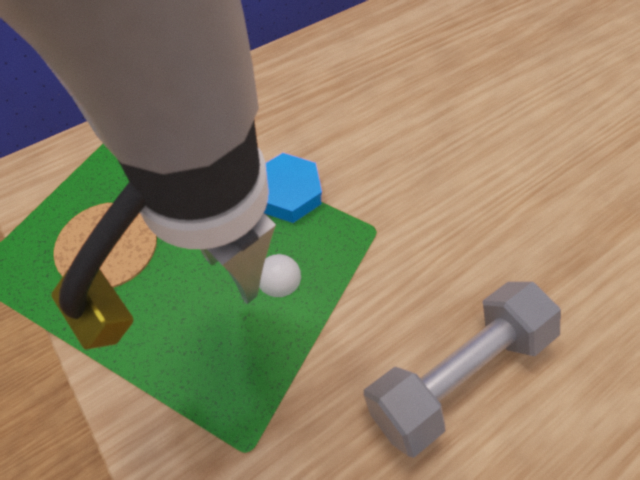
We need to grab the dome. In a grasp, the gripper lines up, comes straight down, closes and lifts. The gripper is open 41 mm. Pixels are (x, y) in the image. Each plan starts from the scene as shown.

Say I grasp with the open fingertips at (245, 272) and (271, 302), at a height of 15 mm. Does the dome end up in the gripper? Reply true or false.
false

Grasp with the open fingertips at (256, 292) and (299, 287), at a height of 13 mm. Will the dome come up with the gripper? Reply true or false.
false
